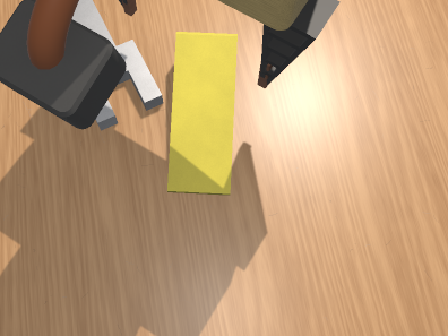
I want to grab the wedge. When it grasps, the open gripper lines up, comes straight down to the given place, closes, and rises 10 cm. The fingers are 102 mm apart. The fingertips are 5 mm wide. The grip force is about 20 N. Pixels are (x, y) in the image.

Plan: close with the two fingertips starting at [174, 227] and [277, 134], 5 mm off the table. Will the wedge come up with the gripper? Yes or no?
No
